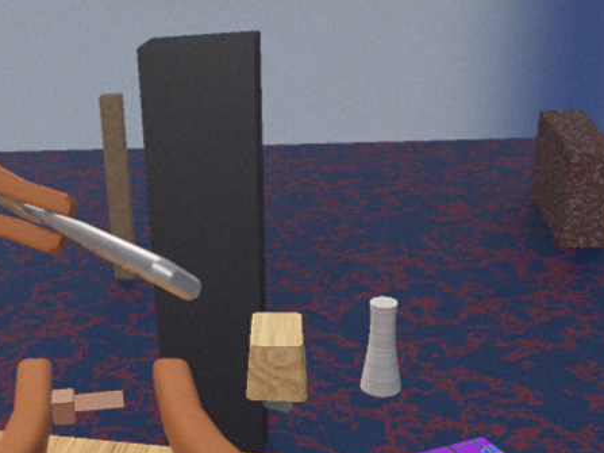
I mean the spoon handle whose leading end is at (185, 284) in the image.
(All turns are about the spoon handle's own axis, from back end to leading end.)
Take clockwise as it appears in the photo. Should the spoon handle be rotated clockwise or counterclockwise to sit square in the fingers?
Counterclockwise
